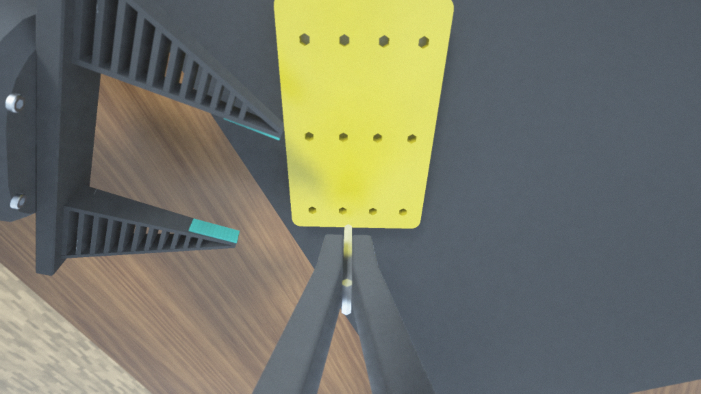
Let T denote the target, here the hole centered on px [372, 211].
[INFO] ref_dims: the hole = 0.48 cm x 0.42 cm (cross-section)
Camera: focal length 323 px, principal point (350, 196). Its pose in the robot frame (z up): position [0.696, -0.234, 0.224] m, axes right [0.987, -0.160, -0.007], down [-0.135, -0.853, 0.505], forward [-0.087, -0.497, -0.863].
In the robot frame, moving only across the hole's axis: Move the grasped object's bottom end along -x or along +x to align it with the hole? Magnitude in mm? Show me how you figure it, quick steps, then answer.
Move right ≈ 13.1 mm, along [0.99, -0.11, 0.00]
Move farther from the camera ≈ -4.9 mm, along [-0.11, -0.99, 0.00]
x: 13.1 × 0.99 + -4.9 × -0.11 = 13.5 mm
Final answer: 13.5 mm +x
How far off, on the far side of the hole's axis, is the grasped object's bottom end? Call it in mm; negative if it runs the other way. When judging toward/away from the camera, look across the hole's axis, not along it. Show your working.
Tip at (348, 227), hole at (372, 211)
Gap along the axis ≈ 6.7 mm
Pushed straight in, it lands at (348, 220)
Its miss has a component of 7.7 px farther from the camera
Scale that way ≈ 1.57 px/mm
Offset = 7.7 / 1.57 = 4.9 mm
Final answer: +4.9
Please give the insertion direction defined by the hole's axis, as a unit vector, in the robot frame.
[0.00, 0.00, -1.00]
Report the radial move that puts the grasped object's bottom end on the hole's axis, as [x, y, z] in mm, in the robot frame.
[13.5, 3.4, 0.0]
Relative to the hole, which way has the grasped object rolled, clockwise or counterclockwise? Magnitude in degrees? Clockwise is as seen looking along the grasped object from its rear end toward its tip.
Can't tell exactly from this view: probably between 5 degrees clockwise and 29 degrees counterclockwise. A closer look or another angle would help.
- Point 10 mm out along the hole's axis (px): (373, 222)
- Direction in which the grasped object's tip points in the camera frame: [0.01, -0.50, 0.86]
